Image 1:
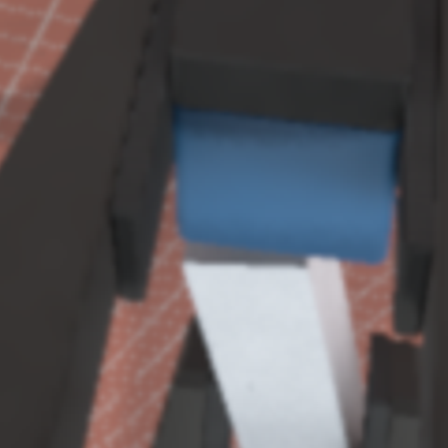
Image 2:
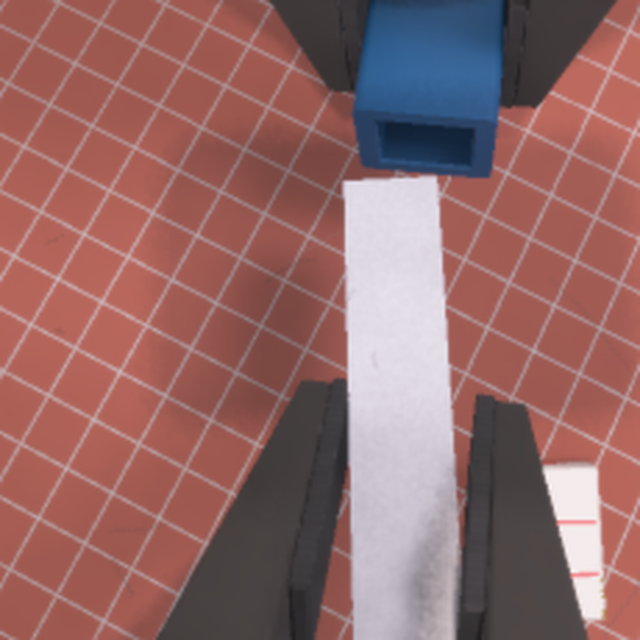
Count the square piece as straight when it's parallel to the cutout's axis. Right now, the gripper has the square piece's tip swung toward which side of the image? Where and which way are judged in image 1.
Left

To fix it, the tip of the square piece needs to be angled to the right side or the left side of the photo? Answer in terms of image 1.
It needs to be angled to the right side.

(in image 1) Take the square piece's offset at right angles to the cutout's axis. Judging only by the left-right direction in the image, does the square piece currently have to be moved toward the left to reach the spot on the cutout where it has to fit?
No
